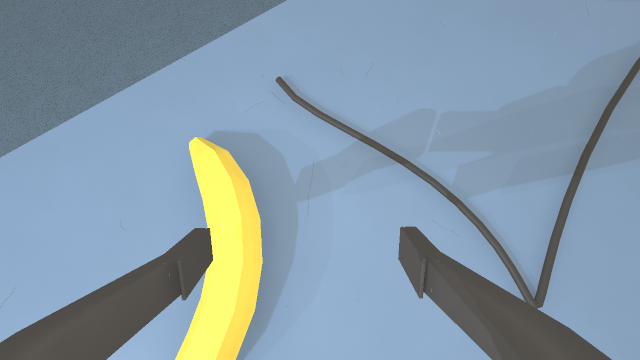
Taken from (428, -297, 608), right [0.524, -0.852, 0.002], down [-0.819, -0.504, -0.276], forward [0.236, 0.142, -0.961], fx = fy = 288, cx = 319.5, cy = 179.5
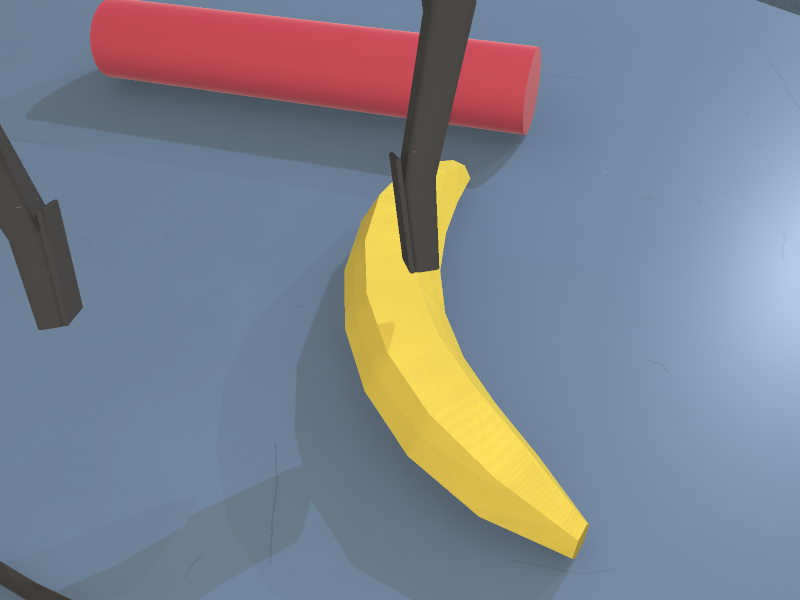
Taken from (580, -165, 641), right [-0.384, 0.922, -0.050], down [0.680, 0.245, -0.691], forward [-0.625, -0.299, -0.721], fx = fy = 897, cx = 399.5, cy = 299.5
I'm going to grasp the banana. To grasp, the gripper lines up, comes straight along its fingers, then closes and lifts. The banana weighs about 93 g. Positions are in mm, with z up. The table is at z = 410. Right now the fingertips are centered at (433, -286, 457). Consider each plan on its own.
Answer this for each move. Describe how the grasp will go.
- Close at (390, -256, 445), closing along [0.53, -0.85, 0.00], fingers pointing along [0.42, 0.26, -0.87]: The fingers miss it, and close on air.
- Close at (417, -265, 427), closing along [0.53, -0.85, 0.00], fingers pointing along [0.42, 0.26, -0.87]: It's held firmly, and lifts cleanly.
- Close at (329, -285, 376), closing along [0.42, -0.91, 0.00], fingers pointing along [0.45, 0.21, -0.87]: A finger hits the rod on the way in.
